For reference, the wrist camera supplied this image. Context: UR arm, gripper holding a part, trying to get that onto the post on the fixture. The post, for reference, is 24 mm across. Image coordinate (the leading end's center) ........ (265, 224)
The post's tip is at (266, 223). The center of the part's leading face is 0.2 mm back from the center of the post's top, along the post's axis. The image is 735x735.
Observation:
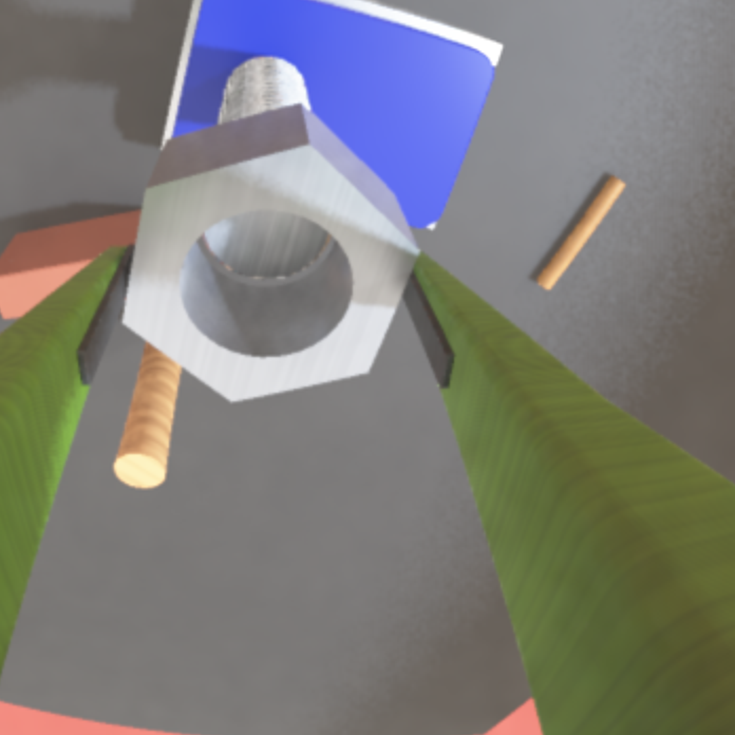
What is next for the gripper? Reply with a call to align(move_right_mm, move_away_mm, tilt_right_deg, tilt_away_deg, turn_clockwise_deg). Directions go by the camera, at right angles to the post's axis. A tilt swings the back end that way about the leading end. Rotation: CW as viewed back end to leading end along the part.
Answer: align(0.2, -0.1, 0, 0, 0)
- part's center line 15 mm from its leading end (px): (266, 269)
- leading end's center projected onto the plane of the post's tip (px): (265, 224)
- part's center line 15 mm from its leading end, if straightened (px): (266, 269)
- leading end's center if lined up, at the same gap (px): (266, 223)
